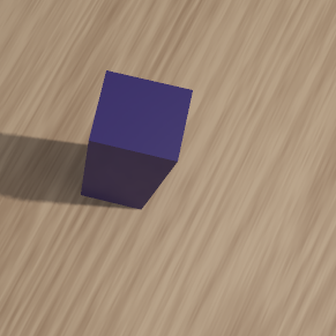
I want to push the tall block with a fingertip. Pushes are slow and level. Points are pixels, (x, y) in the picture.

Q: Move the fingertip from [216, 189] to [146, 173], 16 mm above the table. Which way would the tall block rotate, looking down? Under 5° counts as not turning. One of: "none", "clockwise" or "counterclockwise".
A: none
